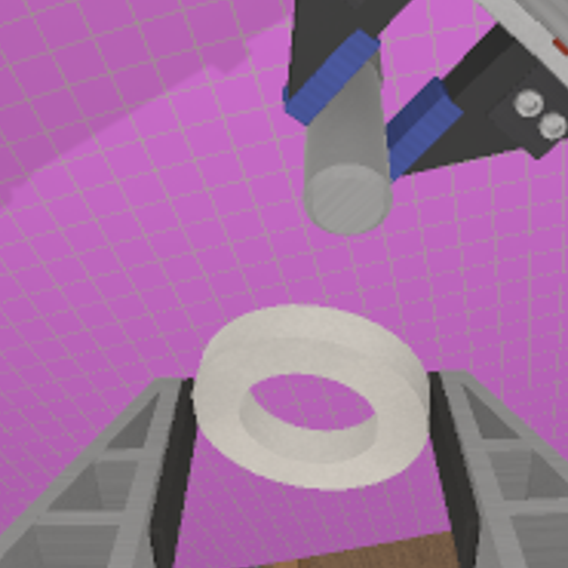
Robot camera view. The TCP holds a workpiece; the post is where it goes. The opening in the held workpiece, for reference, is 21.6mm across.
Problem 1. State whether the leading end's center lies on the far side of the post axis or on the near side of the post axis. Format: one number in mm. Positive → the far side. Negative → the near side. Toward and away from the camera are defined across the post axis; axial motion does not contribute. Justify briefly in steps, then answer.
Leading end at (314, 387), post at (348, 206)
Gap along the axis ≈ 42.4 mm
Pushed straight on, it lands at (317, 221)
Its miss has a component of 14.7 px to the far side
Scale that way ≈ 4.15 px/mm
Offset = 14.7 / 4.15 = 3.5 mm
Answer: +3.5
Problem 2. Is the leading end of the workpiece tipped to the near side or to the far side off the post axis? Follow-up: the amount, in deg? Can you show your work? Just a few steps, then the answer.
If it were straight, the workpiece would be seen about 49° from end-on
It's seen about 50° from end-on
Its tail end leans 50 - 49 = 1° to the far side, so its leading end points to the near side
Answer: Near side, 1°
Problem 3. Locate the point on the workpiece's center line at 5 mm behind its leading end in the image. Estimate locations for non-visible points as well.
(310, 412)
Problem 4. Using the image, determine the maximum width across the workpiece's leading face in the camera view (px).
231 px
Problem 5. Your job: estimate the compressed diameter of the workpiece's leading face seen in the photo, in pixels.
149 px
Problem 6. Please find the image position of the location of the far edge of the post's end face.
(347, 234)
